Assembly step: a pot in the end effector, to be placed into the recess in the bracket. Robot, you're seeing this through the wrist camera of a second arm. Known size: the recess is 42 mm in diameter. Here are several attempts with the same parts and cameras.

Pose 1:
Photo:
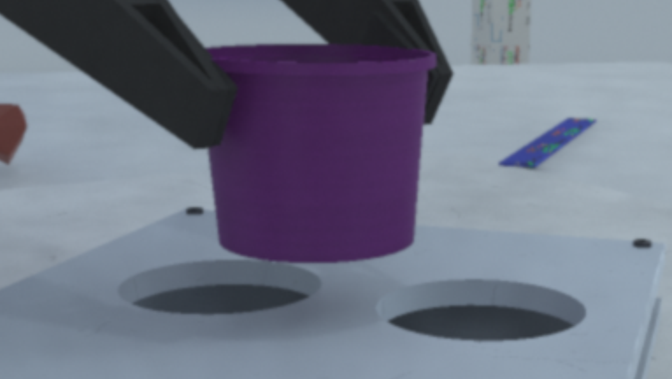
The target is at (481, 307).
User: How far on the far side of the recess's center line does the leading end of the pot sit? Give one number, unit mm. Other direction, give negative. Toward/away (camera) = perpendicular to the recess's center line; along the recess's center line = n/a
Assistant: 2.2

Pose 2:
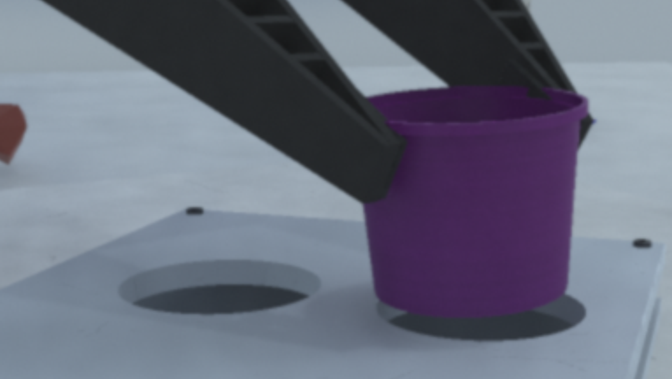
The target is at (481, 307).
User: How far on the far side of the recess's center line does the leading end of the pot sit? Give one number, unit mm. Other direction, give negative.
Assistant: -2.2

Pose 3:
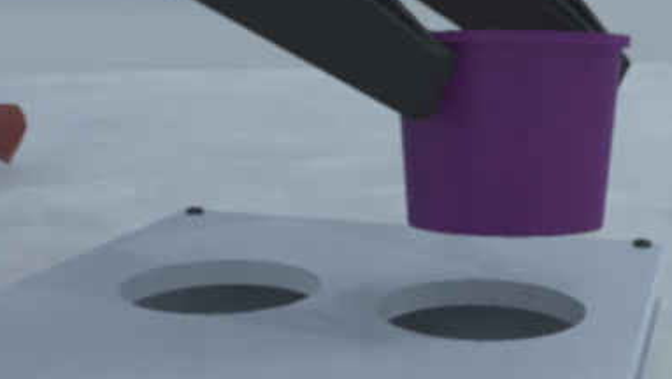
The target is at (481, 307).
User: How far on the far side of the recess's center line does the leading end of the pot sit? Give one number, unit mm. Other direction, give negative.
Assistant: -0.3

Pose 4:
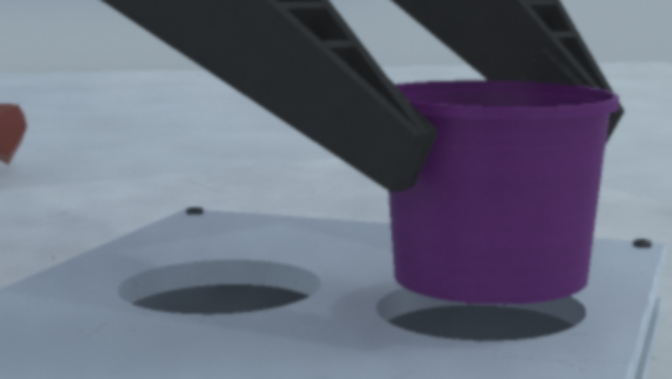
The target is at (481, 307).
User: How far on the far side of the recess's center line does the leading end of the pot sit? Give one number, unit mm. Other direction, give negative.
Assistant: -1.8

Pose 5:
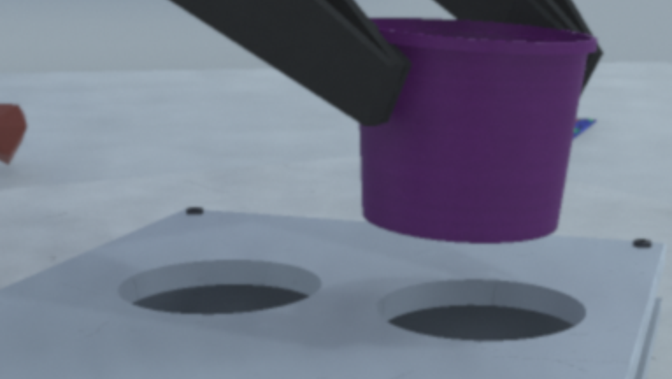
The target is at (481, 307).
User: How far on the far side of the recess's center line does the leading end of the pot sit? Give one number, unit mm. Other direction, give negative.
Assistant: -1.1

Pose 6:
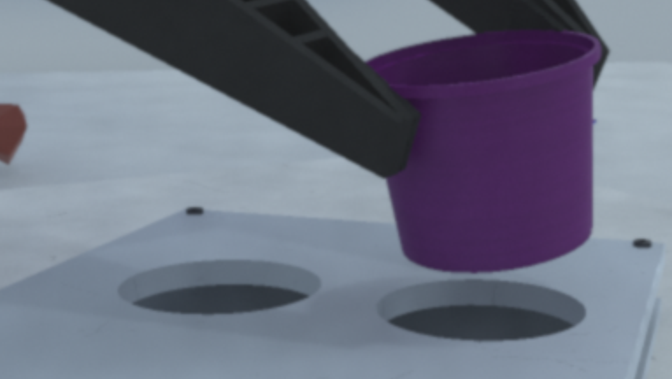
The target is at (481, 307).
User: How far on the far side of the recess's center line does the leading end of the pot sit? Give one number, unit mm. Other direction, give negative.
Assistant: 2.7

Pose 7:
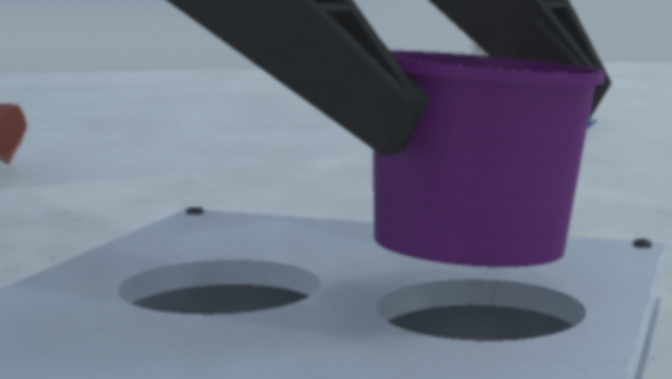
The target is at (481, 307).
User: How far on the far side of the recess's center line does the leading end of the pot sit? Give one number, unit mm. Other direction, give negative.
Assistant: 3.0

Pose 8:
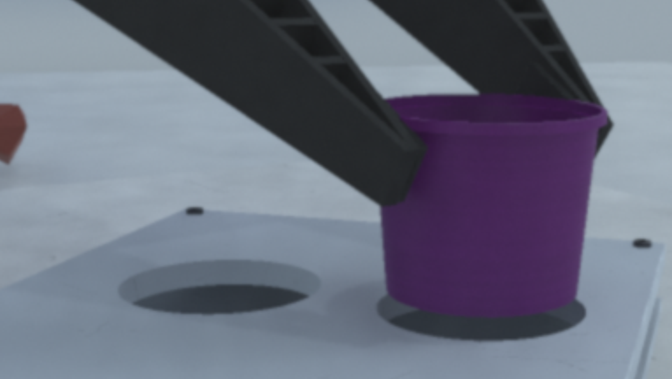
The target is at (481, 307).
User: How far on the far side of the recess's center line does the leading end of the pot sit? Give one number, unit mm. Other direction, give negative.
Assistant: 0.0
